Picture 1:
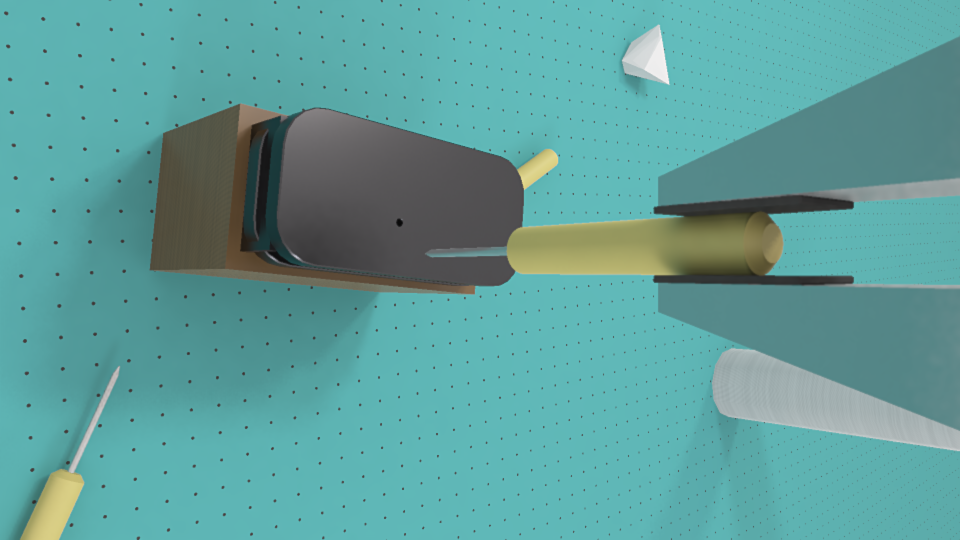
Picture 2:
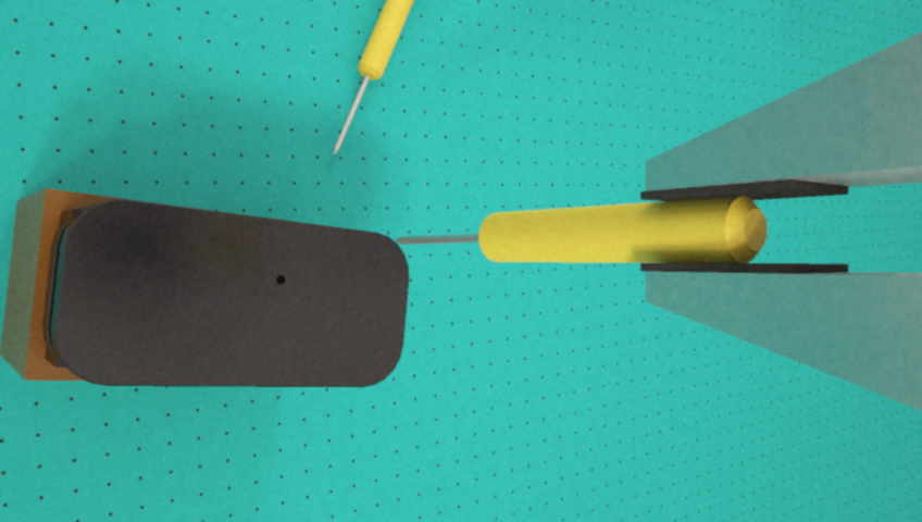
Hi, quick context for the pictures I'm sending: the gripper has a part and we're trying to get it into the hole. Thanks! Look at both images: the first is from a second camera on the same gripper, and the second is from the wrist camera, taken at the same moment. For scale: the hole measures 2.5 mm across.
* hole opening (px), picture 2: (281, 279)
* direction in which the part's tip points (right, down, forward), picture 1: [-0.63, 0.00, 0.78]
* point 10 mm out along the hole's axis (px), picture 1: (419, 220)

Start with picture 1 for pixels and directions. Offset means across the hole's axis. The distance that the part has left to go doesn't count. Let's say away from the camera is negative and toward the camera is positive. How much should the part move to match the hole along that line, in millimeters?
-17.0 mm

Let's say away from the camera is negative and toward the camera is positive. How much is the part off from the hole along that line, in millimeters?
+17.0 mm
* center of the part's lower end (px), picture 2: (395, 240)
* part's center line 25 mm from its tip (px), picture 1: (485, 251)
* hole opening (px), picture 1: (399, 222)
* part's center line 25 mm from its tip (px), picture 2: (457, 238)
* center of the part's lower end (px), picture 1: (425, 253)
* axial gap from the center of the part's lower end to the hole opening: 33.3 mm
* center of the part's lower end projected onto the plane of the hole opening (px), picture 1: (355, 256)
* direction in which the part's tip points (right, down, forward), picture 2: [-0.63, 0.00, 0.78]

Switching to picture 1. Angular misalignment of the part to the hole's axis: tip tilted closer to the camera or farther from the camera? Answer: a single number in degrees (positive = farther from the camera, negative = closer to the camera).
4

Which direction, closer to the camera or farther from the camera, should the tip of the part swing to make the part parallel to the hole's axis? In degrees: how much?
4° closer
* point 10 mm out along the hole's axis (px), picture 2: (296, 280)
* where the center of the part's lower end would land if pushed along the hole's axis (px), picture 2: (335, 241)
